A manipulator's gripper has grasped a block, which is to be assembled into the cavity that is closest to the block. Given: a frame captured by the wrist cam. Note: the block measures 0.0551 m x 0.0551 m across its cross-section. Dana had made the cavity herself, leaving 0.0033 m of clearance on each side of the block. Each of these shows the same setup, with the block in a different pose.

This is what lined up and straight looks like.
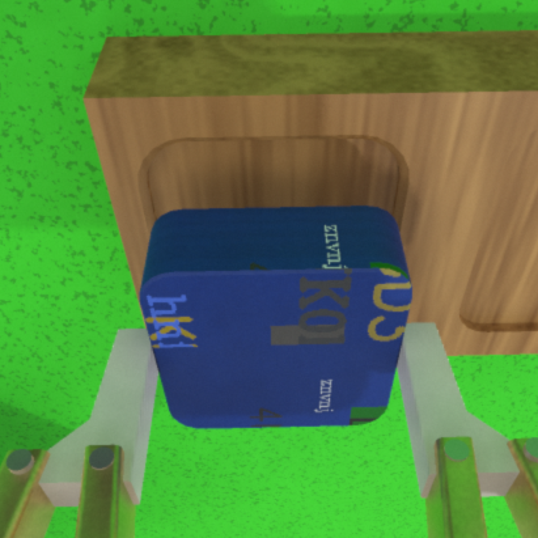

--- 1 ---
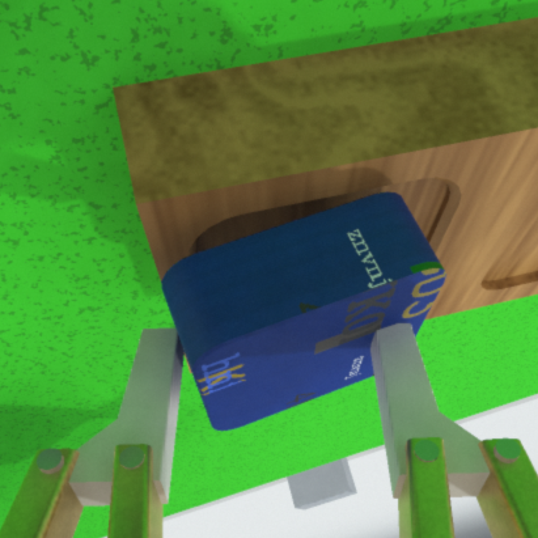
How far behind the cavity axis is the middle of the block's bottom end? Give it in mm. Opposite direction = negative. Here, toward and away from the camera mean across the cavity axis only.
-12

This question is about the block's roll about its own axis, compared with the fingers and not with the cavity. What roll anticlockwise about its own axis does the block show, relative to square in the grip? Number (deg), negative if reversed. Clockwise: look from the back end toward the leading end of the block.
-1

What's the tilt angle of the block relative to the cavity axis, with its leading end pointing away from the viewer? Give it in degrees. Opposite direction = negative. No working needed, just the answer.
-1

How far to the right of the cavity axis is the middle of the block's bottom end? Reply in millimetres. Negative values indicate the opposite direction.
-10

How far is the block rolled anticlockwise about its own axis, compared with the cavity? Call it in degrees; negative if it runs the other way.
+1
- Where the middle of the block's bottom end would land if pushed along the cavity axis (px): [276, 264]

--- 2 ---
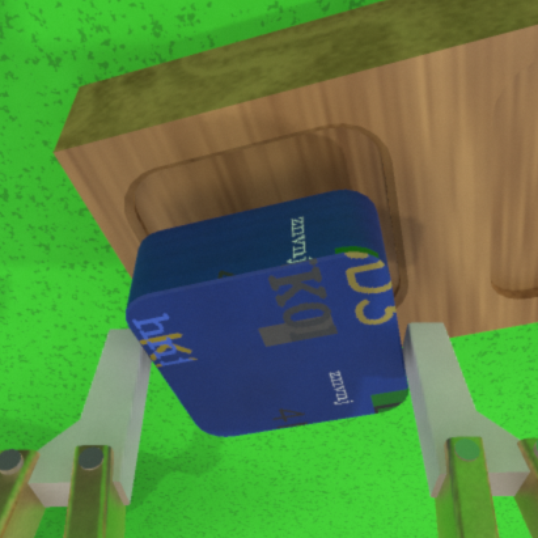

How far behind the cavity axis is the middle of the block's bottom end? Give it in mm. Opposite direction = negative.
0

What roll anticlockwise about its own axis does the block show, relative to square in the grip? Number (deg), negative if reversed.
+14

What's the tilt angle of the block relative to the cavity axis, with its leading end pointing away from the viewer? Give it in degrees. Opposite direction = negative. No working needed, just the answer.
0

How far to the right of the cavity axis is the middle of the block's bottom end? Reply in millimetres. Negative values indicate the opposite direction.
0

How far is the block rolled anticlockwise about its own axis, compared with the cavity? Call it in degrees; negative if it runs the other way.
0
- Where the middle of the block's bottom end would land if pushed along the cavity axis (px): [276, 256]

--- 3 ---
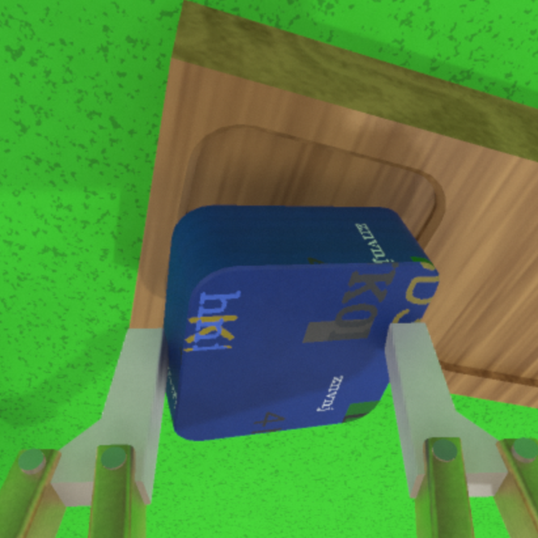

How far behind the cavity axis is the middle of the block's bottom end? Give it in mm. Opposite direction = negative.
-2

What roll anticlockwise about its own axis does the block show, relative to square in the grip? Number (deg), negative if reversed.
-13

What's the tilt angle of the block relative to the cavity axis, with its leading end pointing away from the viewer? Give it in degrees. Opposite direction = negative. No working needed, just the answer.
0

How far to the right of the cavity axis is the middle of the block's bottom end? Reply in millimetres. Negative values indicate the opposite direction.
-6

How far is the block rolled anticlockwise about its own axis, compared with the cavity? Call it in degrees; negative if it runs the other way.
+4
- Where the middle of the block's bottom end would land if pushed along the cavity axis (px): [274, 249]

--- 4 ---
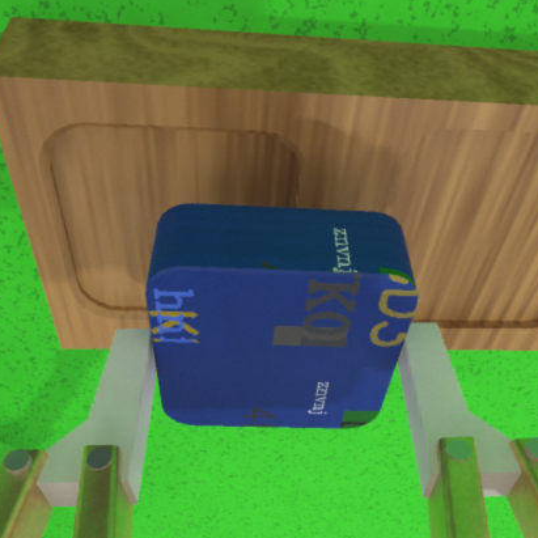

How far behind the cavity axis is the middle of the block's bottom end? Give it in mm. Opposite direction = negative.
-2

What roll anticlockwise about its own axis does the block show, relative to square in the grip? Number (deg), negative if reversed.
-4

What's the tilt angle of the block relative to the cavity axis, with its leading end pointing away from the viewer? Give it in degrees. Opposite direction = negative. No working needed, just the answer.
0

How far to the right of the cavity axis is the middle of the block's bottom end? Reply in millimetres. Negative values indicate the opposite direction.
+24

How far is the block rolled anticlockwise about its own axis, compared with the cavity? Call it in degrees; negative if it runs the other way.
+1
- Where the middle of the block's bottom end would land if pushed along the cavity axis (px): [270, 233]

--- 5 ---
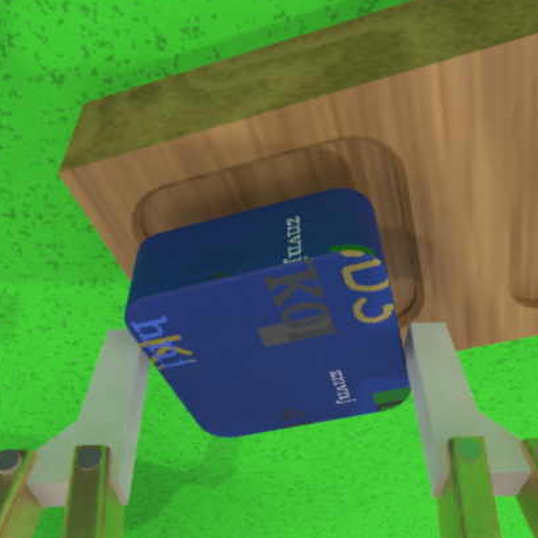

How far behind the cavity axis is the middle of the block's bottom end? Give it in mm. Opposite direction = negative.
+1

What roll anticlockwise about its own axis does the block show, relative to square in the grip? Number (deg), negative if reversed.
+16

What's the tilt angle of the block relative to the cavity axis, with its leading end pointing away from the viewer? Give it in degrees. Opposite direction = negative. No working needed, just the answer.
0

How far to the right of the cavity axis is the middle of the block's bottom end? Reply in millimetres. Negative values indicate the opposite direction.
-3

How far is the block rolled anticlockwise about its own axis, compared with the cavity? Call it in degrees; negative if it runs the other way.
0
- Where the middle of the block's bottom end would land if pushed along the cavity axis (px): [276, 272]

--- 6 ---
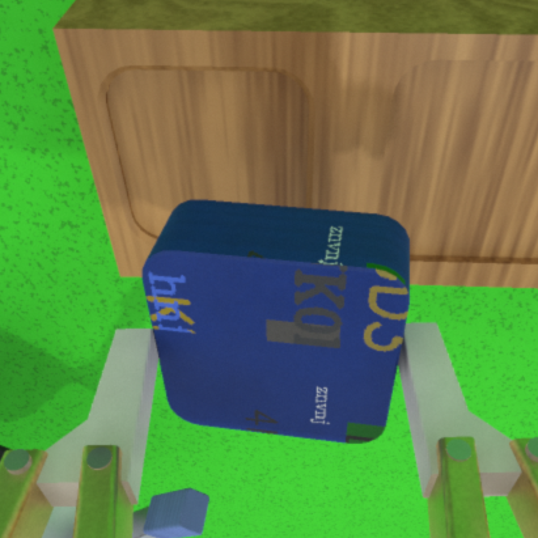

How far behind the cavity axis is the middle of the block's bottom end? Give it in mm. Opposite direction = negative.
-7

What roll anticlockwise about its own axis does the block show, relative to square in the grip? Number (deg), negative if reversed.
0

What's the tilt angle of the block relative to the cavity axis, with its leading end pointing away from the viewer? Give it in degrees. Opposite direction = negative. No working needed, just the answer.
+2

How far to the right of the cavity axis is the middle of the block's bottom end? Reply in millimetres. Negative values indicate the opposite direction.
+26

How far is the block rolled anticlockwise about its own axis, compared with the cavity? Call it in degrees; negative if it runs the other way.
0
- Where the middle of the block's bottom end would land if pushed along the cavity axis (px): [295, 165]

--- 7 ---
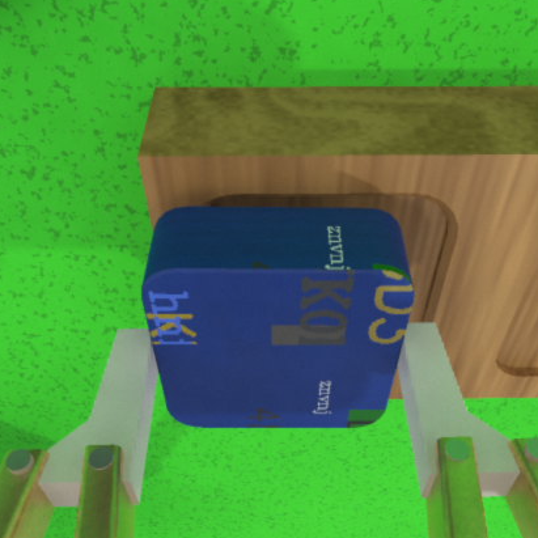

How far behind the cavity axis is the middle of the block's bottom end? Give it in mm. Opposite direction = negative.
-8

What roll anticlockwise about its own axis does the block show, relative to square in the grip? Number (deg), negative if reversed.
-1

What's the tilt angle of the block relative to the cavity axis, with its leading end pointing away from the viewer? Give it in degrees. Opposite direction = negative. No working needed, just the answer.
0

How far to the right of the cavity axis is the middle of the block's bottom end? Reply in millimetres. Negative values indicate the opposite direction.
-10

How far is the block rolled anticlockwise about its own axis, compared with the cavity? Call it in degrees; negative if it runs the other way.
-1
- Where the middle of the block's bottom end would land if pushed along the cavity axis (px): [277, 276]
